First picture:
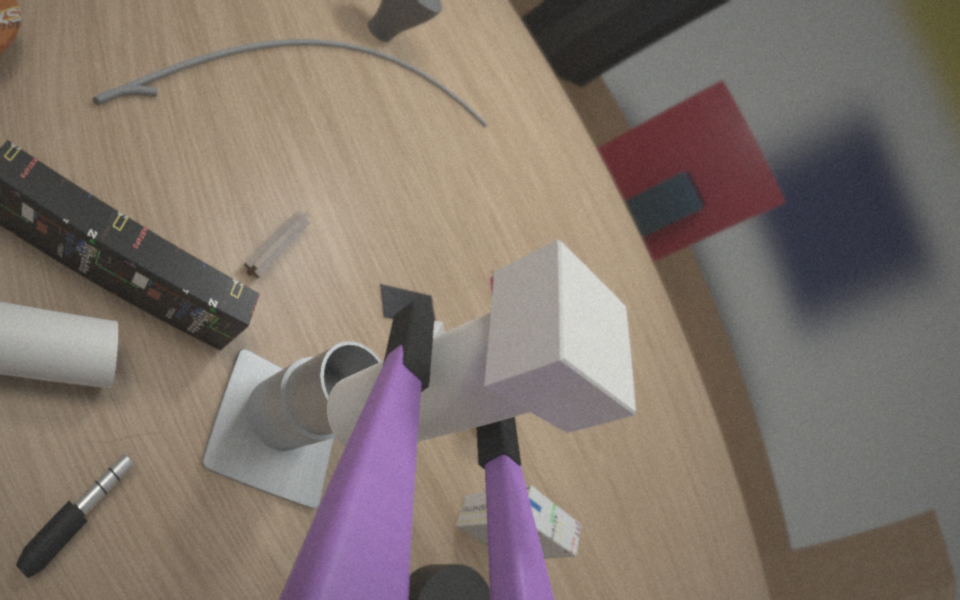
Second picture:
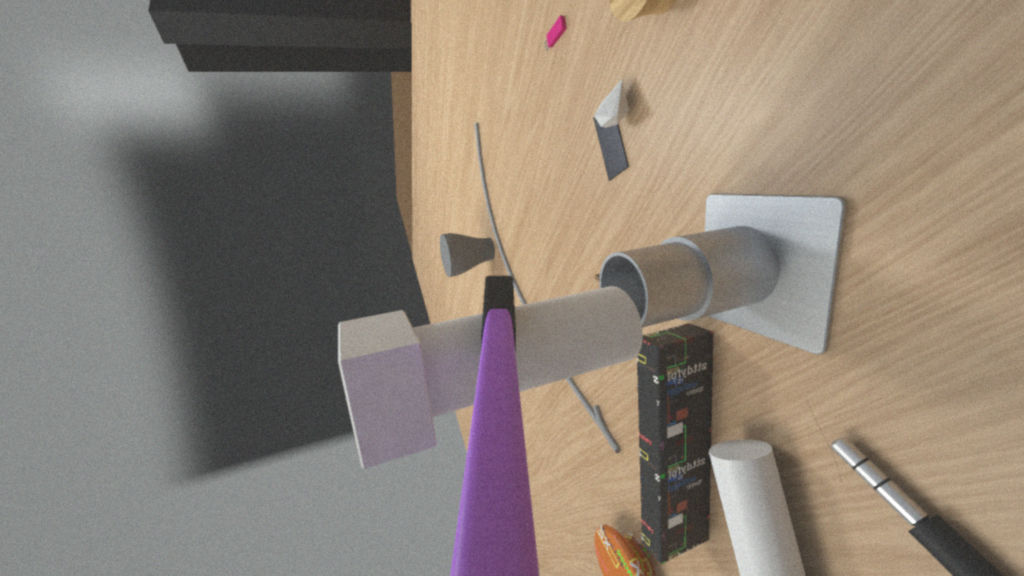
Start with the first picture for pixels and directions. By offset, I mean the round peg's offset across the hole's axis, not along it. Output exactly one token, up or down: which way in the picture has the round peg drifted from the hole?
down
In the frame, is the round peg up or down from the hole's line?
It's down from the line in the frame.
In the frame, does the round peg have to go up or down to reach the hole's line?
It has to go up in the frame.
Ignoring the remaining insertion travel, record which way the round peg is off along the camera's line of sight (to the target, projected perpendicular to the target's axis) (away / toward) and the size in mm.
Toward, 14.6 mm
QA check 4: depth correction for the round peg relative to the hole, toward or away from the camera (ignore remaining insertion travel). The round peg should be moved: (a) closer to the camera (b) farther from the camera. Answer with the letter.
b
